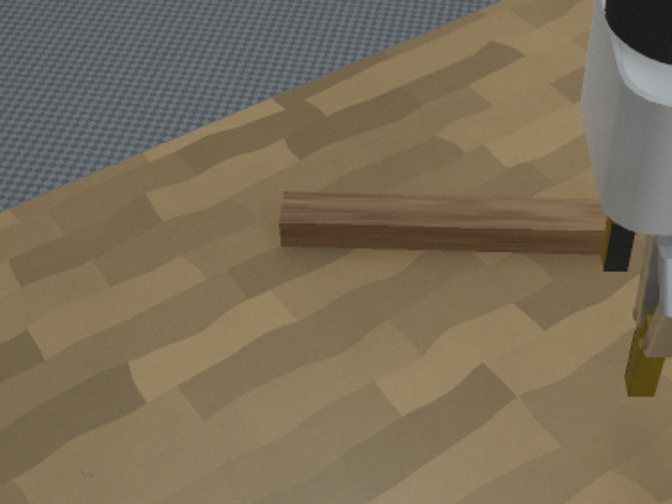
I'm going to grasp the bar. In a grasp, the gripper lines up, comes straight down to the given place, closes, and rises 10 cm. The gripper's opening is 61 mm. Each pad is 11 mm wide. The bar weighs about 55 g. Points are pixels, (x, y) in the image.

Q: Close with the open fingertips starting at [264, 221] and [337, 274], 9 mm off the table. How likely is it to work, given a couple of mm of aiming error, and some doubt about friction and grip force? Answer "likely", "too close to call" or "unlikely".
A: unlikely
